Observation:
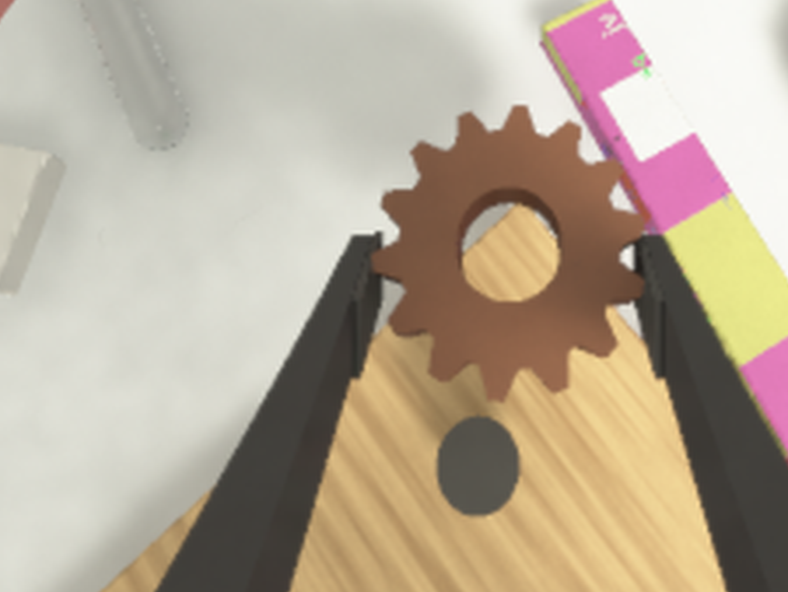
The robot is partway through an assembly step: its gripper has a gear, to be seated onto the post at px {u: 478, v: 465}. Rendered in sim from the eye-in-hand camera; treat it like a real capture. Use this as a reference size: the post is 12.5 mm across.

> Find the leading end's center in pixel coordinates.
(510, 254)
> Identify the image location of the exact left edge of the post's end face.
(435, 465)
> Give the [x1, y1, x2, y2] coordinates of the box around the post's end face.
[435, 416, 520, 516]
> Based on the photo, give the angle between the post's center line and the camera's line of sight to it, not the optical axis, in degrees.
2 degrees
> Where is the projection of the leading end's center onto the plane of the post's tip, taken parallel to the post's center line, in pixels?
(509, 264)
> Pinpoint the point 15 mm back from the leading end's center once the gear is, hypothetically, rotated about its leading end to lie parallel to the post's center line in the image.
(510, 238)
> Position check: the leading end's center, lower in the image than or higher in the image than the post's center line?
higher
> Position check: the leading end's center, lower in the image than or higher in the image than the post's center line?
higher
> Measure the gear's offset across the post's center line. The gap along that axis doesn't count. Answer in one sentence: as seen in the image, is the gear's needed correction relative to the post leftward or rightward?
Its needed correction is leftward.
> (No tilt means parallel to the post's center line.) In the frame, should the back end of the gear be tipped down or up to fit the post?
up
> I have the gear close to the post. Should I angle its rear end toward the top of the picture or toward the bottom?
Top
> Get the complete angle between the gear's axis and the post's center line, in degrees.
3 degrees
